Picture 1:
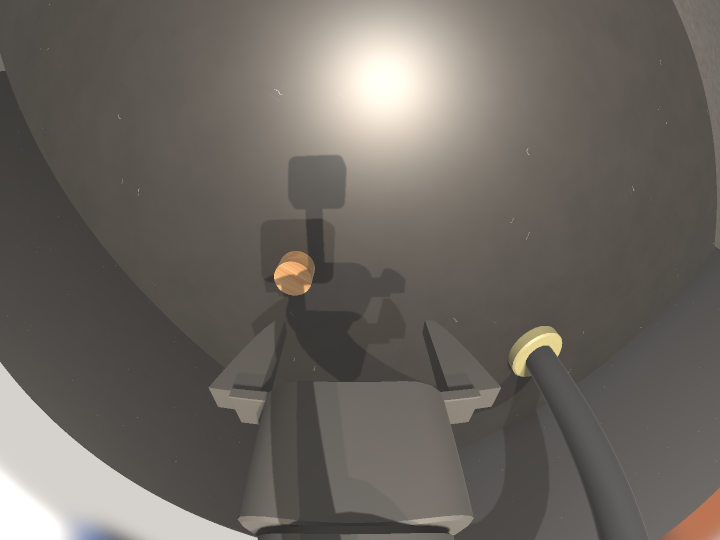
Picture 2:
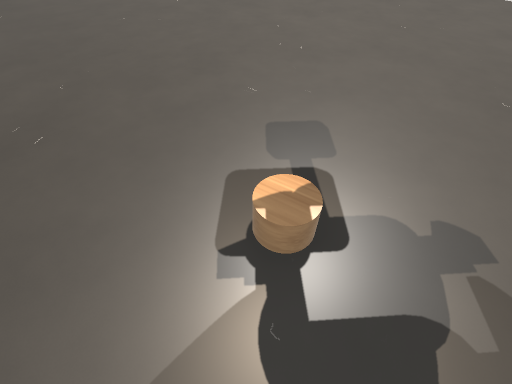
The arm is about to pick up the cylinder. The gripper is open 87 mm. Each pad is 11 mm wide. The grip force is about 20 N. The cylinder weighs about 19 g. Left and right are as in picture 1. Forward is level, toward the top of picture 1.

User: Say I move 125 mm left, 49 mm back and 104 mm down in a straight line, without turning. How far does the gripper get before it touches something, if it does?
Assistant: All the way
